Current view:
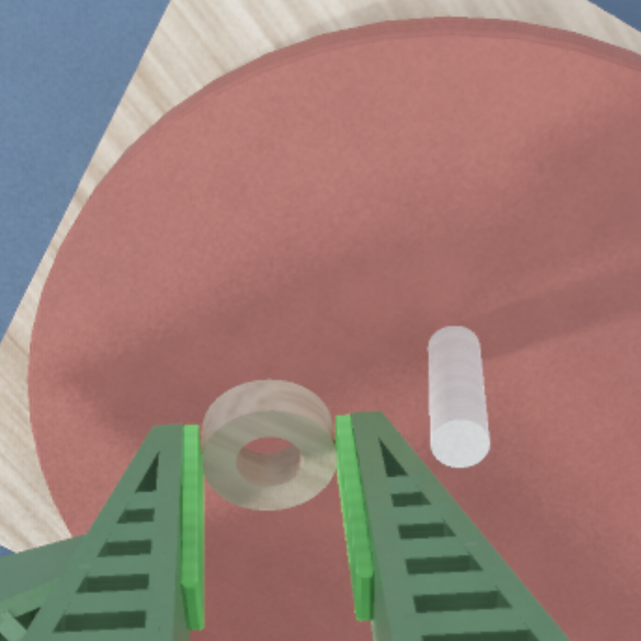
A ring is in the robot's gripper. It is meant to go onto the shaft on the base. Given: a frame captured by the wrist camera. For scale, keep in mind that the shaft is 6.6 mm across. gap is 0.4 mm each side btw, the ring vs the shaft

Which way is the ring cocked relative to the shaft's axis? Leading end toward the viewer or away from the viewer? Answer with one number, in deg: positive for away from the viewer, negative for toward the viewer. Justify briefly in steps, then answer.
If it were straight, the ring would be seen about 34° from end-on
It's seen about 41° from end-on
Its back end leans 41 - 34 = 7° away from the viewer, so its leading end points toward the viewer
Answer: -7
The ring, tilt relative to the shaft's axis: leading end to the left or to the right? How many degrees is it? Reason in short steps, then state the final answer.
Leading end at [267, 429]
10 mm back along its center line: [271, 490]
If it were straight, that would be at [257, 481]
The difference has a component of 13.1 px to the right
At about 9.42 px/mm, that's 13.1 / 9.42 = 1.4 mm
Its back end leans asin(1.4 / 10) = 8° that way, so its leading end points to the left
Answer: Left, 8°
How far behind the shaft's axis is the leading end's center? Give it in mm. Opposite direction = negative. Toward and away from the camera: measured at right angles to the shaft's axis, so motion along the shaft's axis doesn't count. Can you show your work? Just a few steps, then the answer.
Leading end at [267, 429], shaft at [460, 443]
Gap along the axis ≈ 4.4 mm
Pushed straight on, it lands at [270, 408]
Its miss has a component of 24.9 px toward the viewer
Scale that way ≈ 7.26 px/mm
Offset = 24.9 / 7.26 = 3.4 mm
Answer: -3.4
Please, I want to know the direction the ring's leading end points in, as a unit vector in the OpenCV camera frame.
[0.01, -0.64, 0.77]
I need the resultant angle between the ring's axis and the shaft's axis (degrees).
11°
